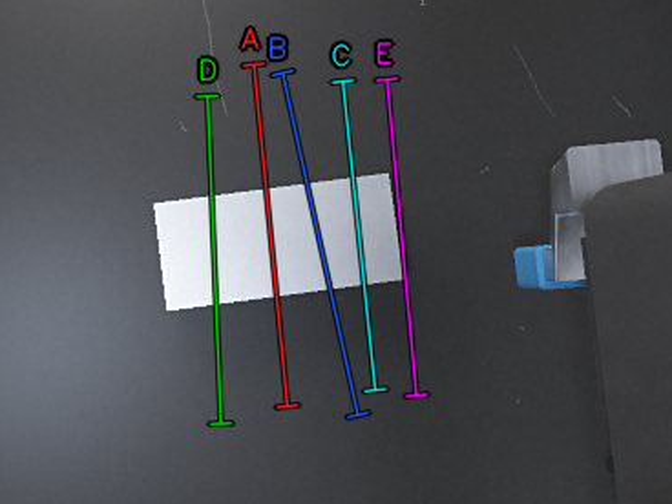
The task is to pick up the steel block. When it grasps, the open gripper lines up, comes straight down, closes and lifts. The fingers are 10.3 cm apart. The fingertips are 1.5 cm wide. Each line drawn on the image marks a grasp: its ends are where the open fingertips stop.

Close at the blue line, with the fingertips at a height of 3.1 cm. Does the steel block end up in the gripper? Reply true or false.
false
